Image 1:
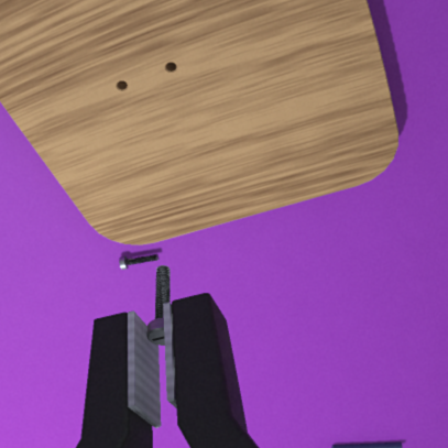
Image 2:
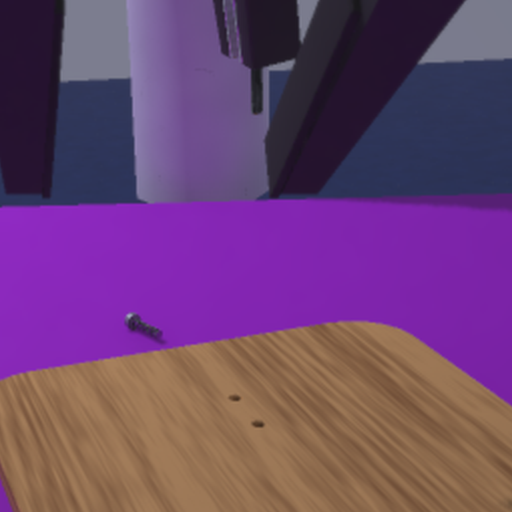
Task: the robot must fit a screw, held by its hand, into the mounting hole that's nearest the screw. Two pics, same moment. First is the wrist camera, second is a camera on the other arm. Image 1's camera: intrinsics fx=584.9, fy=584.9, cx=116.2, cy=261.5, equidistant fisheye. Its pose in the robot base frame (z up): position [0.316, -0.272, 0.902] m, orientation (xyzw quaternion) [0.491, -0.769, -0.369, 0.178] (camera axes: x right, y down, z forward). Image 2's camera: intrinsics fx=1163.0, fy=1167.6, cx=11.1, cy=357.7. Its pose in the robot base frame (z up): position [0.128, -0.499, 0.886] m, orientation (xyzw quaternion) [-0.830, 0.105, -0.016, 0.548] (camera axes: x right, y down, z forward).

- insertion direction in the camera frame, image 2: [0.09, 0.91, 0.40]
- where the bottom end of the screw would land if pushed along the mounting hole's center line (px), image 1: x=171, y=67
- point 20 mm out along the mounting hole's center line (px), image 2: x=258, y=355
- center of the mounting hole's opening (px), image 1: x=171, y=67
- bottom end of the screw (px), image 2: x=256, y=113
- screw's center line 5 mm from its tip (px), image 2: x=256, y=92
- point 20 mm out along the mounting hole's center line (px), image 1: x=170, y=100
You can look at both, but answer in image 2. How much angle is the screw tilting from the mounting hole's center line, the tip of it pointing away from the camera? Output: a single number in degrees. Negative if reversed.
2
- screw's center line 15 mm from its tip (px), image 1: x=162, y=329
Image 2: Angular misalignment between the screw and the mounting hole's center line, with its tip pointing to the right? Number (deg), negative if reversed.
0
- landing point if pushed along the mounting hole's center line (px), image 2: x=258, y=423
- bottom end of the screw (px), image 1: x=163, y=269
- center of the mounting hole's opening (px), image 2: x=258, y=423
